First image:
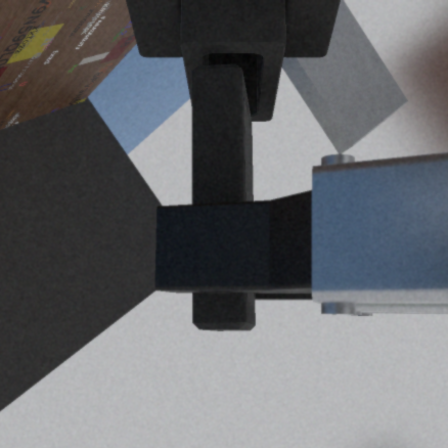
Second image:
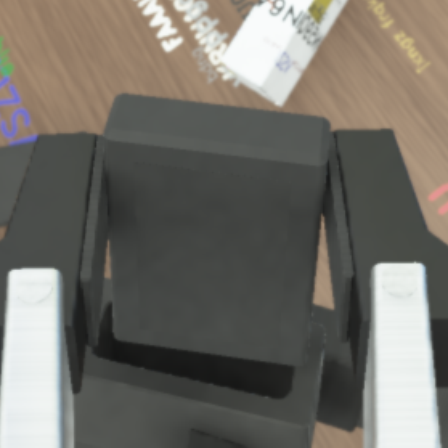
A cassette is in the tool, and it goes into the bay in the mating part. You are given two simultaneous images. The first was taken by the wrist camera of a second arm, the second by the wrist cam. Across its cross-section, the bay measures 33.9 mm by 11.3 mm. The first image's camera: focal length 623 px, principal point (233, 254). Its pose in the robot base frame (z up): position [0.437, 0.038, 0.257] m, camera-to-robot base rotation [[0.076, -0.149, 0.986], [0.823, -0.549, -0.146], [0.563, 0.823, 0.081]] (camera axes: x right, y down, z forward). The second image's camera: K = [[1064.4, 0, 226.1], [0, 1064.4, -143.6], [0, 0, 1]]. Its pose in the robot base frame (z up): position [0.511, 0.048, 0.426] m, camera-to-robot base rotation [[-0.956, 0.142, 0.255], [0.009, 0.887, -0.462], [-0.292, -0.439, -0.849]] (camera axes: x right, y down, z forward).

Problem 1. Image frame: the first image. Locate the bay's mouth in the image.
(233, 89)
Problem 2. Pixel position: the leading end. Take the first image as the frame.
(225, 95)
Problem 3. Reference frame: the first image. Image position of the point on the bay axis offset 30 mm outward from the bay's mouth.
(233, 227)
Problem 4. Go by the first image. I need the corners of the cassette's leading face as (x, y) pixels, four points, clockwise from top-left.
(197, 65), (235, 63), (247, 119), (216, 120)
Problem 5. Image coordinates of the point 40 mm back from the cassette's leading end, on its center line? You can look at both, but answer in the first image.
(227, 286)
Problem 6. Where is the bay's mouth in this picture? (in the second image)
(195, 346)
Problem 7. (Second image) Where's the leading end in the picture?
(212, 331)
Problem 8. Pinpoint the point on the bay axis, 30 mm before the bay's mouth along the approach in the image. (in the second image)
(195, 224)
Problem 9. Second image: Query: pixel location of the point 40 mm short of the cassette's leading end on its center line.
(216, 164)
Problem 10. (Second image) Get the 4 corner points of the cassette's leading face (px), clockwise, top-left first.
(130, 300), (303, 325), (299, 364), (120, 338)
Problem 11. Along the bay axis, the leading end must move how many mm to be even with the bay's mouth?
2.4 mm
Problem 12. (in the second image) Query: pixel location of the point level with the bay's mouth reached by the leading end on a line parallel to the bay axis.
(212, 340)
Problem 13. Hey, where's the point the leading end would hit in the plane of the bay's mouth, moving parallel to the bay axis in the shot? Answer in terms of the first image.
(225, 84)
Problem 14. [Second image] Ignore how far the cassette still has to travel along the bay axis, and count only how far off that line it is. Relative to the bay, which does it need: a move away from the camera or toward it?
toward
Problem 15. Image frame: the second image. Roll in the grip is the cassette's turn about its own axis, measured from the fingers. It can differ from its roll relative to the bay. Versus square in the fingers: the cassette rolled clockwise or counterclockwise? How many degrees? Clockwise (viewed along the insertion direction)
clockwise, 9 deg
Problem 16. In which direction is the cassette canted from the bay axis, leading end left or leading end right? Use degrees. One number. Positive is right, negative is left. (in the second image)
0
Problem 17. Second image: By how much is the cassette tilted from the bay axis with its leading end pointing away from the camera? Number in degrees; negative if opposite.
1
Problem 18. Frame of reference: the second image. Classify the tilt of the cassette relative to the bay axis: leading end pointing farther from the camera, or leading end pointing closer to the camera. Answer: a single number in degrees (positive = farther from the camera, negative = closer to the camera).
1
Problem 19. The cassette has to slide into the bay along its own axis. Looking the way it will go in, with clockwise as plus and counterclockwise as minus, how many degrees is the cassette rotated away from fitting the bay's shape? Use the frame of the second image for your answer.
-5°
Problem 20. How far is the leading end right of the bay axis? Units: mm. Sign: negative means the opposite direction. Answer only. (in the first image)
-1.7
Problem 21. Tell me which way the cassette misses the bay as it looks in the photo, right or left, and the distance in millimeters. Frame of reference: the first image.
Left, 1.7 millimeters
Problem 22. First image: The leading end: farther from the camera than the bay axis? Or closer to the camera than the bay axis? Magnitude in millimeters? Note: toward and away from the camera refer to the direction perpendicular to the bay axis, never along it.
closer, 2.6 mm
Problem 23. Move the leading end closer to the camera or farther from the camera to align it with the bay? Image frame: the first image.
farther
